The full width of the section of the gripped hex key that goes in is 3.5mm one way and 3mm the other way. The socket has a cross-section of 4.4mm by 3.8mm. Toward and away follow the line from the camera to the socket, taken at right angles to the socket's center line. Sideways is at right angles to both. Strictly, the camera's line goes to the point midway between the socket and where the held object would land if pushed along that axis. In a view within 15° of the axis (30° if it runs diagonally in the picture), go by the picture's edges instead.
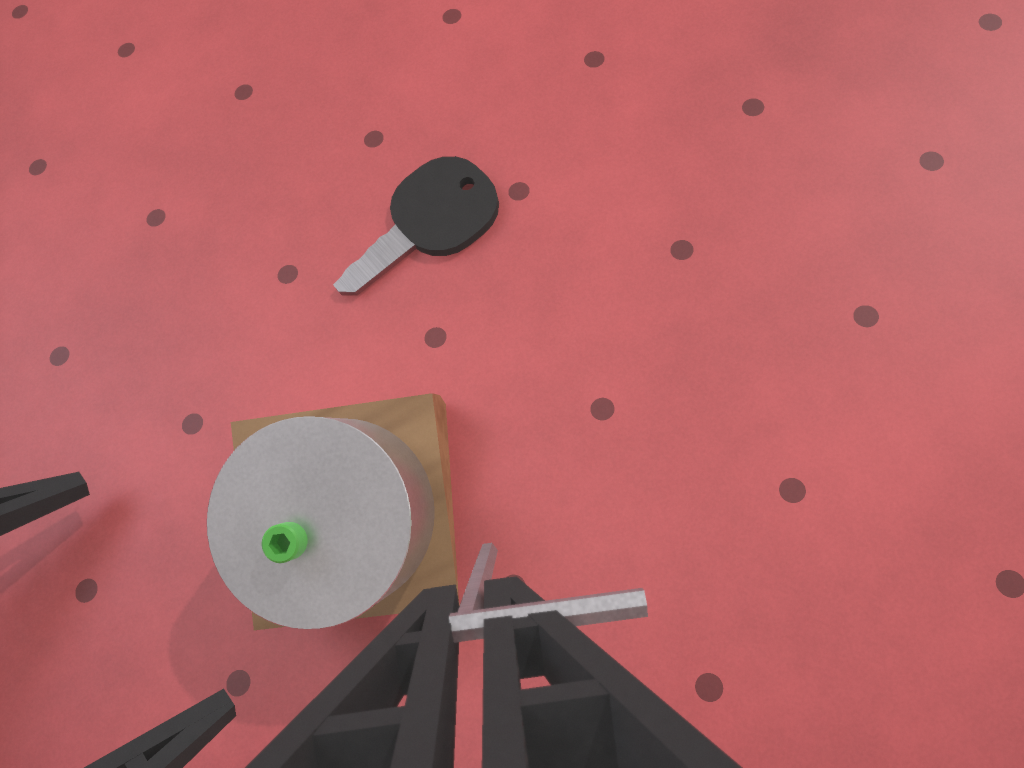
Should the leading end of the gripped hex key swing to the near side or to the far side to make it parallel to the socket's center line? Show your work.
Leading end at (488, 551)
50 mm back along its center line: (471, 608)
If it were straight, that would be at (433, 602)
The difference has a component of 31.6 px to the near side
At about 7.72 px/mm, that's 31.6 / 7.72 = 4.1 mm
Its back end leans asin(4.1 / 50) = 5° that way, so its leading end points to the far side
So: Near side
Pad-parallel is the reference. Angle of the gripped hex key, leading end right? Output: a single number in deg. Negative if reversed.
2
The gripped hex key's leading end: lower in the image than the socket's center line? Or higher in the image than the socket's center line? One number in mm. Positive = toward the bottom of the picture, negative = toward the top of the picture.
18.3
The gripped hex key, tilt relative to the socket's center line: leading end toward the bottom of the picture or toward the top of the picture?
Up
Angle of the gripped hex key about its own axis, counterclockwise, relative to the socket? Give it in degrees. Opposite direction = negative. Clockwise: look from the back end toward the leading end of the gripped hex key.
0
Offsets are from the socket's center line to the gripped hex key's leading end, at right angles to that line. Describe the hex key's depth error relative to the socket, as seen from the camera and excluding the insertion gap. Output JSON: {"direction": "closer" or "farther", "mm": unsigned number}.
{"direction": "closer", "mm": 36.5}
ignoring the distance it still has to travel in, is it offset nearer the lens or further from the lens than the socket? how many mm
nearer the lens, 36.5 mm
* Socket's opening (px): (279, 543)
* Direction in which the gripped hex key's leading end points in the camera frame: [0.02, 0.04, 1.00]
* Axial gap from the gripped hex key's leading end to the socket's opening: 2.3 mm
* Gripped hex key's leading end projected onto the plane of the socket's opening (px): (490, 549)
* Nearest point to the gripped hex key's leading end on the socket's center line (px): (274, 545)
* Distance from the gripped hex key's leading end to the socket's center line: 40.8 mm
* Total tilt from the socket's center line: 6°
